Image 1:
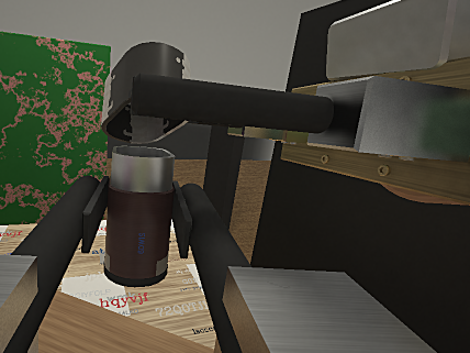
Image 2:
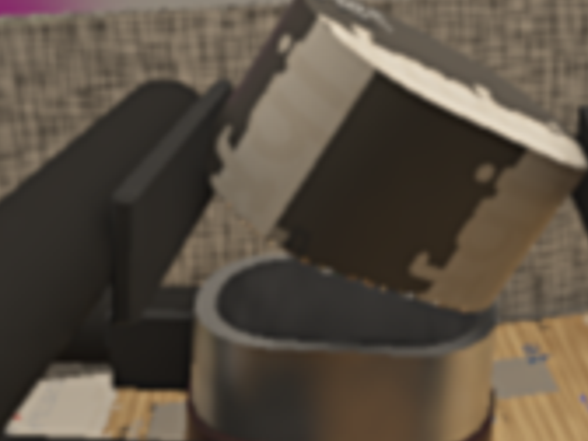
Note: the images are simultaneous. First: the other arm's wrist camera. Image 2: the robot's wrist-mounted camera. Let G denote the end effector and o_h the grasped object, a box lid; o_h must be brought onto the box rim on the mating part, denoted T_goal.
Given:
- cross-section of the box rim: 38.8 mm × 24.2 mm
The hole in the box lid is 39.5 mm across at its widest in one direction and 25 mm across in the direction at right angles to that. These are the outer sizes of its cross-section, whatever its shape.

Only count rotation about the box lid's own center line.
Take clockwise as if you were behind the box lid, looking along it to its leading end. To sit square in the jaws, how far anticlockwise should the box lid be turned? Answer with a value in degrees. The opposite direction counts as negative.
-24.2
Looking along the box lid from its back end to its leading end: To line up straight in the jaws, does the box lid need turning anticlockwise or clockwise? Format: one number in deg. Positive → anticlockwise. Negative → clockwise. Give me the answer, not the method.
-24.2
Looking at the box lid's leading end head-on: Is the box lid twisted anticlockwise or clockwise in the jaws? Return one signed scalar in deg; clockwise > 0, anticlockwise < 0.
+24.2
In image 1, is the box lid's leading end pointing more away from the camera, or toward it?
Toward
